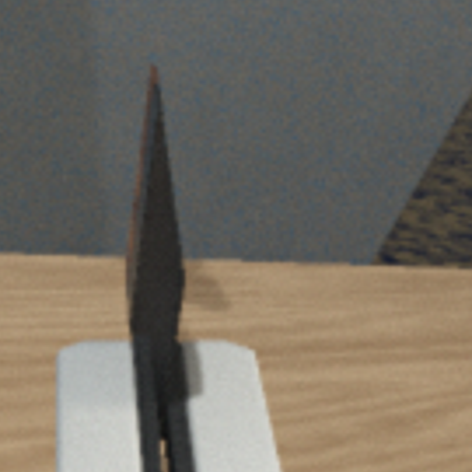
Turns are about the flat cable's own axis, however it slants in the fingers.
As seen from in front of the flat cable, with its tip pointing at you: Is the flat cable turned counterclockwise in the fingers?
yes
